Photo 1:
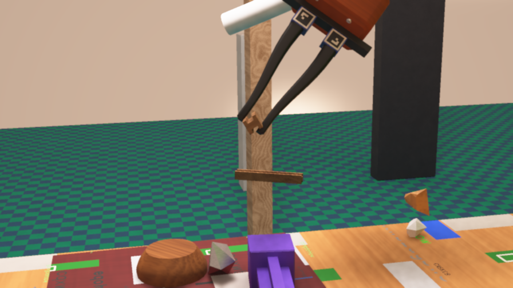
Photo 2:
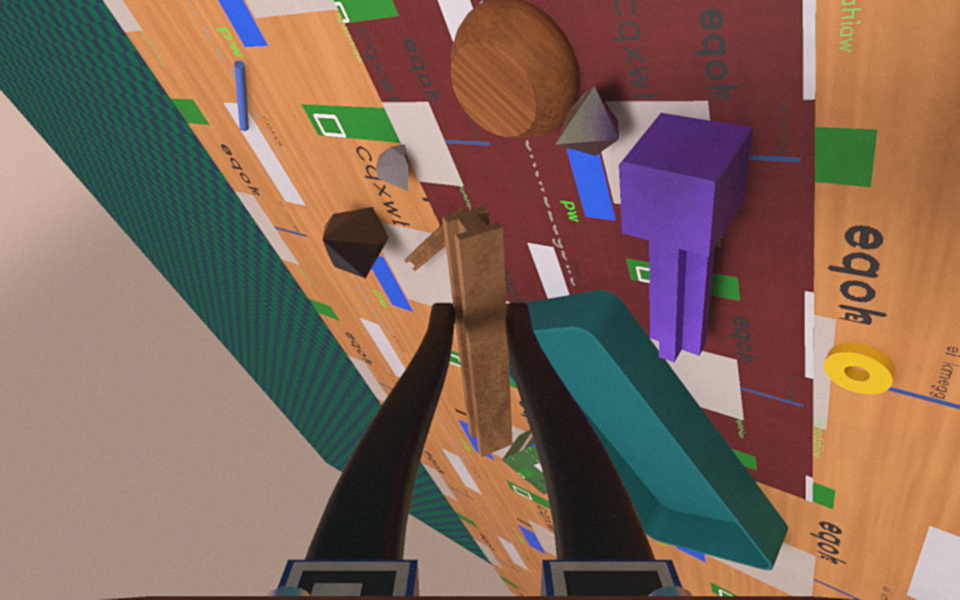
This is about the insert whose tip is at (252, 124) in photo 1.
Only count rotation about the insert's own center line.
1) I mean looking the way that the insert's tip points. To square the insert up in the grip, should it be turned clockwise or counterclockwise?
clockwise
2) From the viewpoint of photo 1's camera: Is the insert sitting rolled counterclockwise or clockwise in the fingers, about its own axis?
clockwise
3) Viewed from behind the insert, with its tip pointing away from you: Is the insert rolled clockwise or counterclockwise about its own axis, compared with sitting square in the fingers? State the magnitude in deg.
23° counterclockwise
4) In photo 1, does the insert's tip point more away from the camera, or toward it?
toward
